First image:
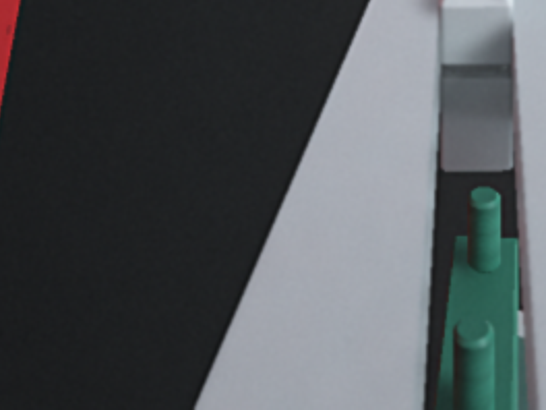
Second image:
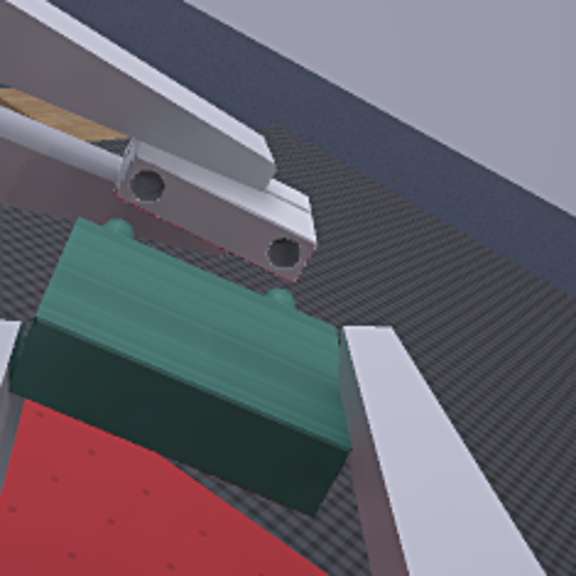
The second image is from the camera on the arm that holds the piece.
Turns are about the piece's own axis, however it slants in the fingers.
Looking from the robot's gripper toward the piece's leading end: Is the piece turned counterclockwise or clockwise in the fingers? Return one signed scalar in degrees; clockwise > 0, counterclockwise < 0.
+22
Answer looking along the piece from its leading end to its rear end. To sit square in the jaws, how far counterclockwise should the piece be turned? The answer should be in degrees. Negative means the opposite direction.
-22
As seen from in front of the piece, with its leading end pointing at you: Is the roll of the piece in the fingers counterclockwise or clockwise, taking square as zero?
Counterclockwise
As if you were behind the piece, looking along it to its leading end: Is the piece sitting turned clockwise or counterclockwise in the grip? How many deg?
22° clockwise
